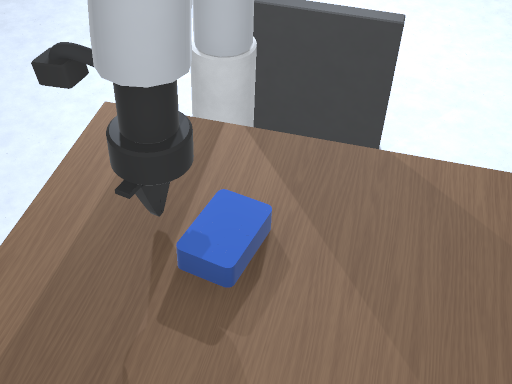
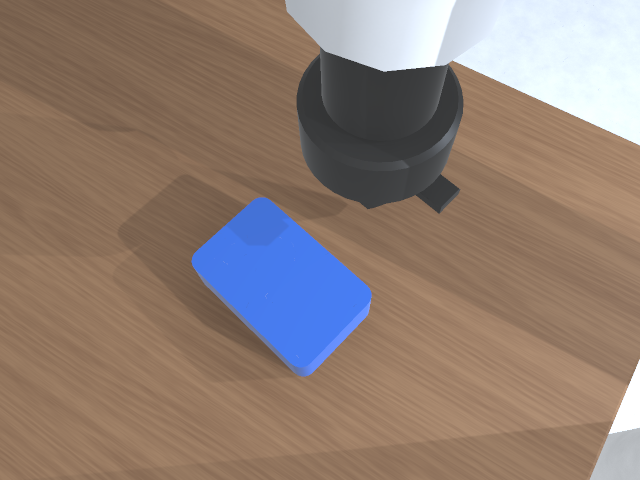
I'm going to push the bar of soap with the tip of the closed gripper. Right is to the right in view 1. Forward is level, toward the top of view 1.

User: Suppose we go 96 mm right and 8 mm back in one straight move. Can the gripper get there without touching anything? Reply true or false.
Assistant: false
